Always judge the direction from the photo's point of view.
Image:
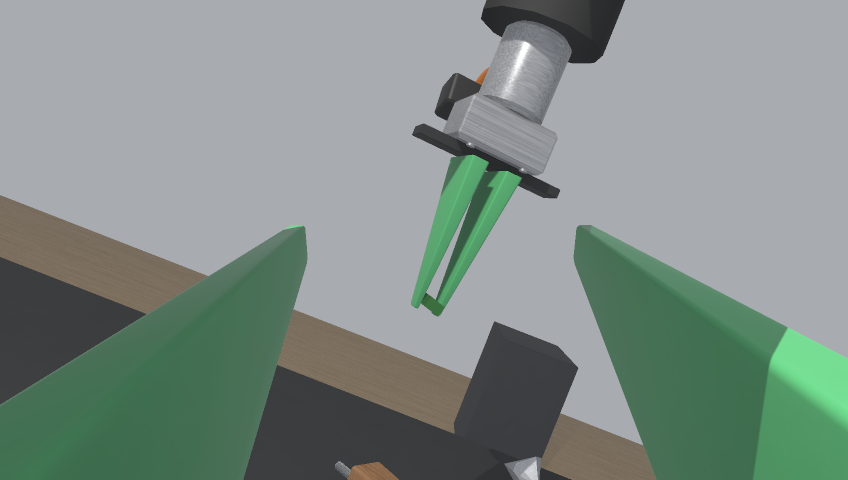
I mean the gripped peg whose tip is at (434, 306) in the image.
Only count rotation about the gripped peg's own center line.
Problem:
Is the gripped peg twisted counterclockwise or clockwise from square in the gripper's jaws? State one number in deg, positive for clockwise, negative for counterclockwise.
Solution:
16.6
